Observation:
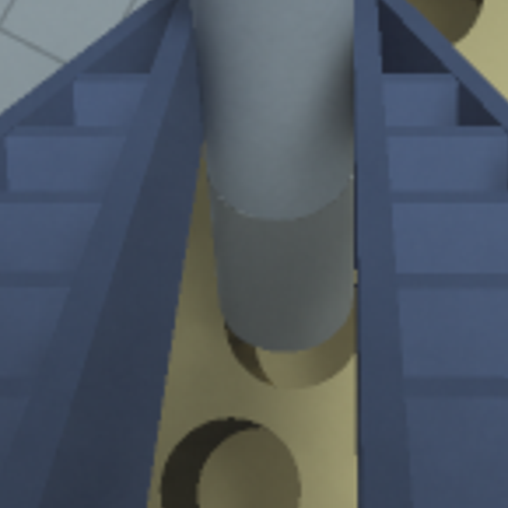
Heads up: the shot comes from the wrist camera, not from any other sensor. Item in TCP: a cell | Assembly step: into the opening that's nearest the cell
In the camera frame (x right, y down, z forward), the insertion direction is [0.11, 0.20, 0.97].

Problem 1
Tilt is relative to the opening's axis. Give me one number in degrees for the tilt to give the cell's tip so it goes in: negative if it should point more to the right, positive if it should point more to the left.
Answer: -5°
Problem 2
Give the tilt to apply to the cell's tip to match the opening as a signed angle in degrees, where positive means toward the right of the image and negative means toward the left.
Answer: +5°
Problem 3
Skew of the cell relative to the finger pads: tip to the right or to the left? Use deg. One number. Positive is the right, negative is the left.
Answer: 0
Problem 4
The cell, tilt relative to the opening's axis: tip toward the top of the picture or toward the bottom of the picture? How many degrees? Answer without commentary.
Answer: 27° down
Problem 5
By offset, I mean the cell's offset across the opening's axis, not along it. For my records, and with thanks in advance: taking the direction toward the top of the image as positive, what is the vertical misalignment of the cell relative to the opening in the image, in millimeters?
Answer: +1.1 mm
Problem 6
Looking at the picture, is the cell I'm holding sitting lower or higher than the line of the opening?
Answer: higher
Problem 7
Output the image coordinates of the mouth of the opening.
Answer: (293, 318)
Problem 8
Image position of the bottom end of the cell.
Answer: (285, 297)
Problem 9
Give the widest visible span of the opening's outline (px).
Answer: 141
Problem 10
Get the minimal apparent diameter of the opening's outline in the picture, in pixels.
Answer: 138
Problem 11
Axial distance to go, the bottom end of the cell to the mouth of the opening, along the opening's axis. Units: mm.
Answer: Can't tell exactly when looking along the axis: probably 0 to 14 mm. A look from the side would help.
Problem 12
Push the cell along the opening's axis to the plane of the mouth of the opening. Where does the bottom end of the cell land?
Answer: (293, 304)
